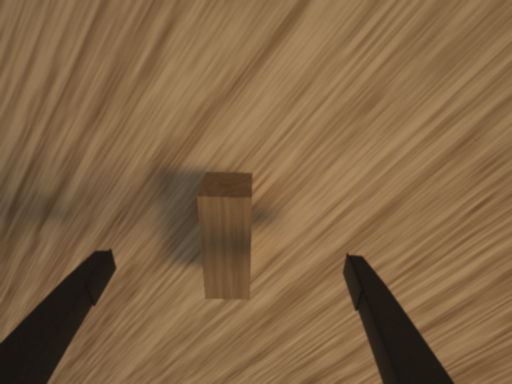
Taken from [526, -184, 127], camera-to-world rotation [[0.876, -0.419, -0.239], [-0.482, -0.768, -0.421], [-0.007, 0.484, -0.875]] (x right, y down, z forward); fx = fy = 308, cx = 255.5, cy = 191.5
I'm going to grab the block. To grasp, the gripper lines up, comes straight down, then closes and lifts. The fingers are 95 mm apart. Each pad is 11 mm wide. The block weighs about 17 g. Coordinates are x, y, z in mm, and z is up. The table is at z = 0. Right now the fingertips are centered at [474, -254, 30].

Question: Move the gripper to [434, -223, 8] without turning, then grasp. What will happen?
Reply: A finger hits the block on the way in.

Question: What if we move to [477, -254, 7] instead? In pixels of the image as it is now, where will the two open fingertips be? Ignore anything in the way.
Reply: [138, 223] and [336, 227]
